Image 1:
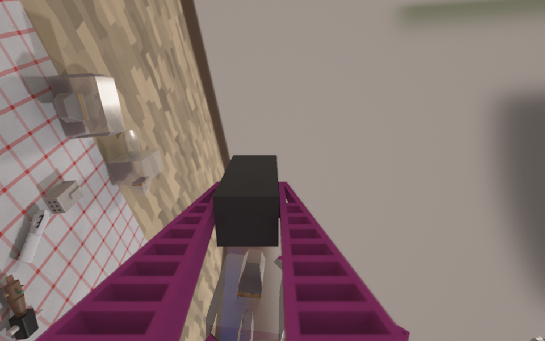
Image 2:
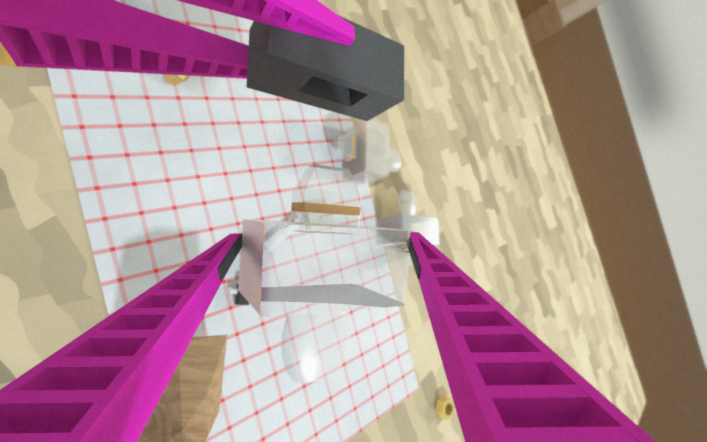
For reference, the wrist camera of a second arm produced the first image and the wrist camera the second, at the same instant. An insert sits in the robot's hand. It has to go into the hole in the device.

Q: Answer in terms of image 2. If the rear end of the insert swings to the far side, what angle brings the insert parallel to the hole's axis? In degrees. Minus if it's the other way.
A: -6
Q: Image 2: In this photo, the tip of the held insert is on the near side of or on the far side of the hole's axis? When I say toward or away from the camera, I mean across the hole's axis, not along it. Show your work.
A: Image 2: tip at (328, 167), hole at (333, 92)
Image 1: tip at (254, 257), hole at (257, 212)
Let g be the gap along the axis, d the offset away from image 2's camera, and s the offset to the right in image 2
s ≈ -1.0 mm
In image 2 it looks 27.1 mm out along the axis: 0.89 g + 0.45 d = 27.1
In image 1 it looks -2.3 mm across the axis (right is positive): -0.85 d + 0.53 s = -2.3
Solving: g = 29.4 mm, d = 2.1 mm
Answer: far side
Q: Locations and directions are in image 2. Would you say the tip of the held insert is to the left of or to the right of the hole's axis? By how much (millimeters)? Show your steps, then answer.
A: Tip at (328, 167), hole at (333, 92)
Gap along the axis ≈ 29.2 mm
Pushed straight in, it lands at (330, 95)
Its miss has a component of 2.6 px left
Scale that way ≈ 2.56 px/mm
Offset = 2.6 / 2.56 = 1.0 mm
Answer: 1.0 mm left
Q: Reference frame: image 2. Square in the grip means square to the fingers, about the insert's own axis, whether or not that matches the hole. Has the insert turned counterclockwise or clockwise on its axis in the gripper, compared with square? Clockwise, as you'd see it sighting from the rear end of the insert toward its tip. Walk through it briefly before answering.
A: Across its tip, its midline runs from (311, 165) to (344, 170)
Square in the fingers, that would run from (310, 166) to (346, 169)
So it's rolled about 29° clockwise
Answer: clockwise
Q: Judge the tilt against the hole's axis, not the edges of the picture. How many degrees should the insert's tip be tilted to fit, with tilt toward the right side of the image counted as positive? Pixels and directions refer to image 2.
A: -2°
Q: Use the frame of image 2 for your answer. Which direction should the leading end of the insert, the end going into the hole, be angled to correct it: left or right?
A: left
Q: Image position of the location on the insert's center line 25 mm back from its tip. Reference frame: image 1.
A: (250, 290)
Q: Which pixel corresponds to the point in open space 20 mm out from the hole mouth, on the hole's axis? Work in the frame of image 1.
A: (257, 243)
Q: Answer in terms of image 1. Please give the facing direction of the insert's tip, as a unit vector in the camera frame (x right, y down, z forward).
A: [0.11, -0.93, -0.36]
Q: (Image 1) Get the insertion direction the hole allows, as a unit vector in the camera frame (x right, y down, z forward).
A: [0.00, -0.94, -0.34]
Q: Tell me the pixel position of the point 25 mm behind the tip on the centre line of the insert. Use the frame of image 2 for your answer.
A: (324, 232)
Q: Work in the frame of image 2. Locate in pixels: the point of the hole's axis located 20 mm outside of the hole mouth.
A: (332, 142)
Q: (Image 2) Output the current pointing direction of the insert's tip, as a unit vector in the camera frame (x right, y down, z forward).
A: [0.07, -1.00, 0.00]
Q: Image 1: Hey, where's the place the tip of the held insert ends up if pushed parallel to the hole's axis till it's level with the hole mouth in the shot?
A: (252, 212)
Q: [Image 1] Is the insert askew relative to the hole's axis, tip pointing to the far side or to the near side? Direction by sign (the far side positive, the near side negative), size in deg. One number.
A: -1
